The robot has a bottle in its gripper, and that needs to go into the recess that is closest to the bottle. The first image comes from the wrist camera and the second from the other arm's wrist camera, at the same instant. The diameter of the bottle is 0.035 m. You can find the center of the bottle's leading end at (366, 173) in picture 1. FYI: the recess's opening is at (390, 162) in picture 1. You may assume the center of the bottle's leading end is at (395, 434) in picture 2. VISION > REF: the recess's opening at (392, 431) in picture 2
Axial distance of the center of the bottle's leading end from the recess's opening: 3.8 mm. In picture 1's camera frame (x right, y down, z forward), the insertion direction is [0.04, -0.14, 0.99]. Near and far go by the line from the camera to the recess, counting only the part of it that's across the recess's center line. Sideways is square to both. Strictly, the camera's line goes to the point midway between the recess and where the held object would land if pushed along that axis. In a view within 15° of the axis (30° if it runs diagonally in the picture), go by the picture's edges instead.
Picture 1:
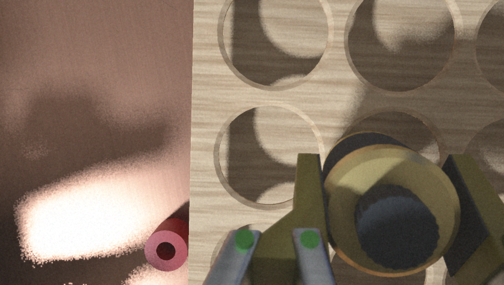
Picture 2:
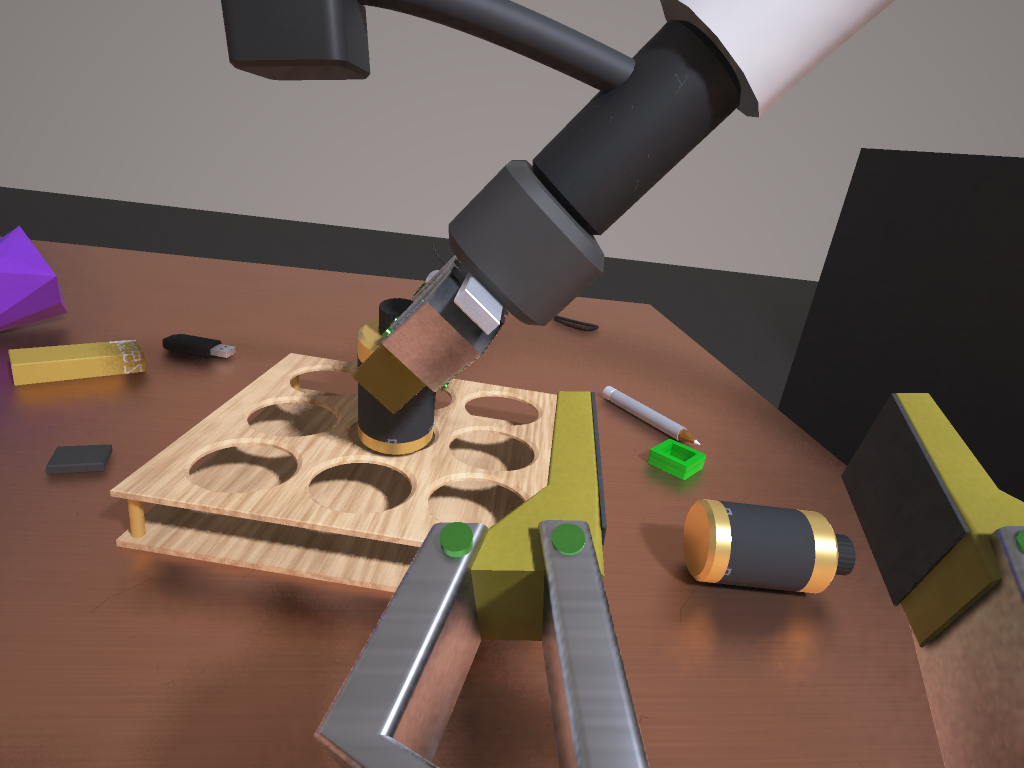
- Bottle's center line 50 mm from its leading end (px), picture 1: (385, 210)
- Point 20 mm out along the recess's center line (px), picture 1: (409, 172)
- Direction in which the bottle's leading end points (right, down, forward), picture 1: [0.20, -0.14, 0.97]
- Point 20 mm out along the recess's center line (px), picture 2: (395, 394)
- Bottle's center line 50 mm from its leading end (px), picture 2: (398, 342)
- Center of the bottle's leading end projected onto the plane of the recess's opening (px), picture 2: (395, 441)
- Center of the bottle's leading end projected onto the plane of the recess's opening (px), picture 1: (363, 171)

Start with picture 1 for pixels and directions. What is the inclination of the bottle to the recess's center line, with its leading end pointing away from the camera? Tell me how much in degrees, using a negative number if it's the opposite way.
8

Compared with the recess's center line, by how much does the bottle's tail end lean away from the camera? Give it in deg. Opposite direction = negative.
-8

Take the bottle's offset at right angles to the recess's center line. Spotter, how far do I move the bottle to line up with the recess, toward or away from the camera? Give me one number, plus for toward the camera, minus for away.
-7 mm

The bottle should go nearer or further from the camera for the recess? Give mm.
Further, 7 mm.

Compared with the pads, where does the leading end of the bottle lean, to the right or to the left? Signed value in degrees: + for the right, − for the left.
10
